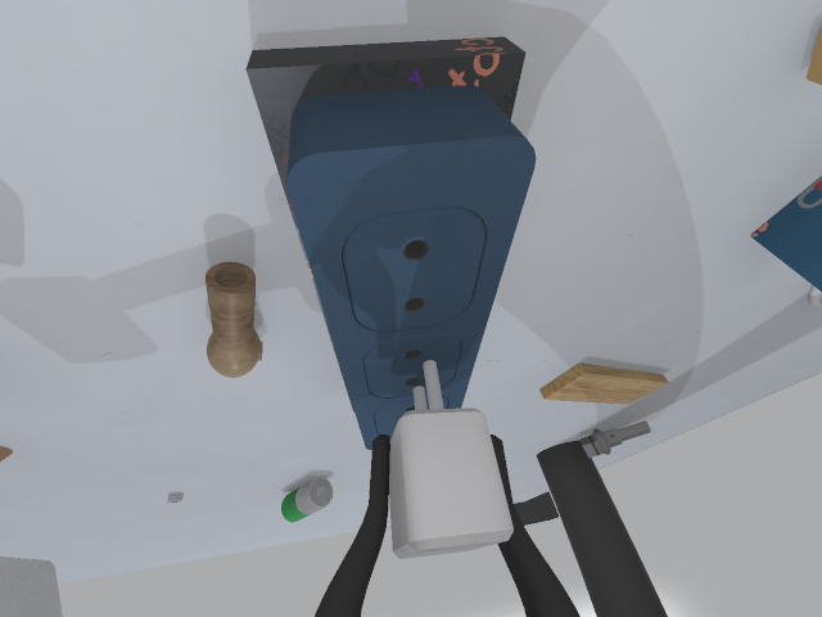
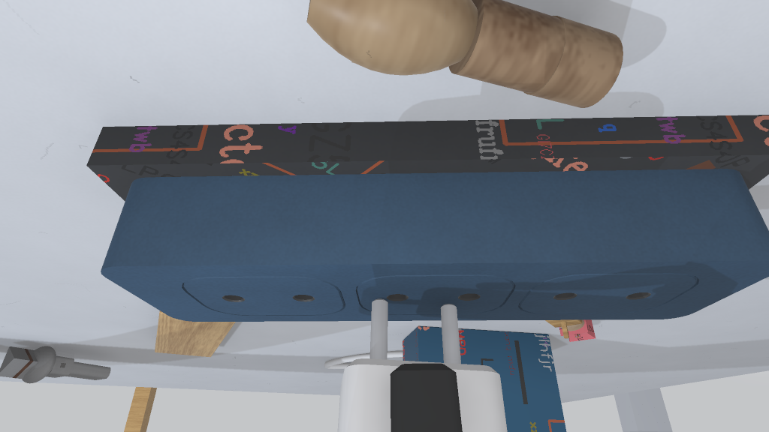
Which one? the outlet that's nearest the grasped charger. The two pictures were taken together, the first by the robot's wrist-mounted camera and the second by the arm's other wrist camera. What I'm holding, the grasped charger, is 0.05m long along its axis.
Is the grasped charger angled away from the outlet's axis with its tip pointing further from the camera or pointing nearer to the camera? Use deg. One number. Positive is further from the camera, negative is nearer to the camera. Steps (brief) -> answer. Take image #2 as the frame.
If it were straight, the grasped charger would be seen about 72° from end-on
It's seen about 67° from end-on
Its rear end leans 72 - 67 = 5° nearer to the camera, so its tip points further from the camera
=> 5
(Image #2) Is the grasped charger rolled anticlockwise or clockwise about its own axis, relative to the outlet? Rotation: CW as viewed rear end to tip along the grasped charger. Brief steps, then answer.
Across its tip, its midline runs from (372, 300) to (455, 306)
Matched to the outlet, that would run from (372, 303) to (457, 304)
So it's rolled about 9° clockwise
=> Clockwise
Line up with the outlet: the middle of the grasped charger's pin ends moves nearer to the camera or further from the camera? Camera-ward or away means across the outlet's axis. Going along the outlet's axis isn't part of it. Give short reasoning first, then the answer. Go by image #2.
Image #2: tip at (414, 303), outlet at (433, 297)
Image #1: tip at (423, 375), outlet at (413, 369)
Let g be the gap along the axis, d the offset away from image #2's camera, and s the offset to the right in image #2
s ≈ -5.1 mm
In image #2 it looks 1.5 mm out along the axis: 0.95 g + 0.32 d + 0.01 s = 1.5
In image #1 it looks 3.0 mm across the axis (right is positive): 1.0 d + 0.06 s = 3.0
Solving: g = 0.5 mm, d = 3.3 mm
=> Nearer
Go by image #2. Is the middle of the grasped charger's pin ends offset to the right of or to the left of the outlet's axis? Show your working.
Tip at (414, 303), outlet at (433, 297)
Gap along the axis ≈ 0.5 mm
Pushed straight in, it lands at (414, 301)
Its miss has a component of 19.0 px to the left
Scale that way ≈ 3.72 px/mm
Offset = 19.0 / 3.72 = 5.1 mm
=> Left
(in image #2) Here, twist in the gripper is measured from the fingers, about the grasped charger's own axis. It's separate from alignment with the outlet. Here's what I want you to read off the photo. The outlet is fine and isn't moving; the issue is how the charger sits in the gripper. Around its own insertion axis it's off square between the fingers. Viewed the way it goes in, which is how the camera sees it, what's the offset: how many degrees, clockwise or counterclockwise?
10 degrees clockwise
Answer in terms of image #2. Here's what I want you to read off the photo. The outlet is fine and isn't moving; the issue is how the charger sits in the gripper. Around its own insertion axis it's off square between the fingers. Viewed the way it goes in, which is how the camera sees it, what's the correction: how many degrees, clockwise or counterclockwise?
10 degrees counterclockwise
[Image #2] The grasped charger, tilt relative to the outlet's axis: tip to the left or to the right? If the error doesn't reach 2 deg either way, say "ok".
ok
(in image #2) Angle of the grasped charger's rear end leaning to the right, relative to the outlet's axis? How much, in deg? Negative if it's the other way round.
0
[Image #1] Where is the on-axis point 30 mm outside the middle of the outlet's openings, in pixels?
(434, 462)
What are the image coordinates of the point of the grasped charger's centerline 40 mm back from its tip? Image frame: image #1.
(442, 507)
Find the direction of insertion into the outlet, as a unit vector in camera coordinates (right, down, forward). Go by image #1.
[-0.19, -0.76, 0.63]
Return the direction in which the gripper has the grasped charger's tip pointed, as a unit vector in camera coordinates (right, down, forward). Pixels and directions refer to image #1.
[-0.10, -0.77, 0.63]
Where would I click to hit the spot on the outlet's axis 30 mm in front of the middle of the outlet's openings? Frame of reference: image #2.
(440, 422)
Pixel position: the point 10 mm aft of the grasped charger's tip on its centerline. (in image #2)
(415, 340)
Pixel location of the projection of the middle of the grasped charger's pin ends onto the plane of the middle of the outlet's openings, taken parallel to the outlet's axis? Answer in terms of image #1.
(423, 374)
